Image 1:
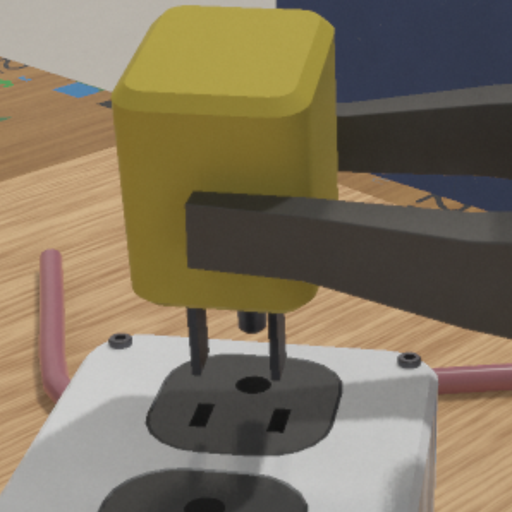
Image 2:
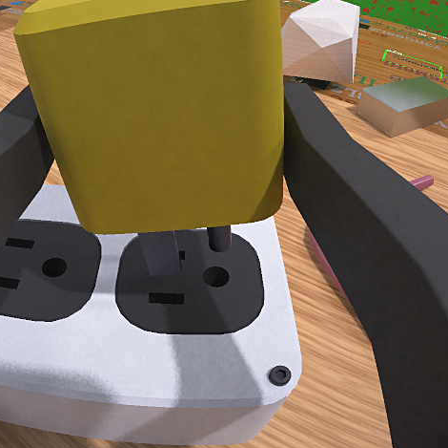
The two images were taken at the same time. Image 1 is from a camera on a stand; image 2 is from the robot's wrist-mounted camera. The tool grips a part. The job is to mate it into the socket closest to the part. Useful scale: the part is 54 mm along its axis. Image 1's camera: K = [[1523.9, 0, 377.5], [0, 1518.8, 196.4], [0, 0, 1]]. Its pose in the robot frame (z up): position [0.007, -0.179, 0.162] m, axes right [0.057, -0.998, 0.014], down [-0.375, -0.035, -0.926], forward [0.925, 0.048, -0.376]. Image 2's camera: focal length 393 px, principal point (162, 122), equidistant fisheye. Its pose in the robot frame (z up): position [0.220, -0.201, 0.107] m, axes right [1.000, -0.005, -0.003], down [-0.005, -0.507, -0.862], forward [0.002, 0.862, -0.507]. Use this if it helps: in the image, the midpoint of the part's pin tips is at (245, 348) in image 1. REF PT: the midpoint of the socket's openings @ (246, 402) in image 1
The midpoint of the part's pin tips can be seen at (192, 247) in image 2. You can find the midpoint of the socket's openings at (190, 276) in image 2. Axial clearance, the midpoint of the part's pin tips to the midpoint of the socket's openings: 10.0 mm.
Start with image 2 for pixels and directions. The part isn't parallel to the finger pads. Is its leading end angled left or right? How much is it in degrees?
9.1° right
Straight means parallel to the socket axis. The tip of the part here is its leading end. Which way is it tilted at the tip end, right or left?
right
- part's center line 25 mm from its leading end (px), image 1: (237, 219)
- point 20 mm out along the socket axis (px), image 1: (244, 293)
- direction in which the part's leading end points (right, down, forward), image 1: [0.01, 0.86, 0.52]
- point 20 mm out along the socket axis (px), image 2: (194, 213)
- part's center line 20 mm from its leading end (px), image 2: (179, 172)
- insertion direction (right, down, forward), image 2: [0.00, 0.86, 0.51]
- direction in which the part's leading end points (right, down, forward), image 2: [0.16, 0.86, 0.49]
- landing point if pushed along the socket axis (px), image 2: (190, 276)
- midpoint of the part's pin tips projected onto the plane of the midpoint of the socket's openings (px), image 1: (246, 402)
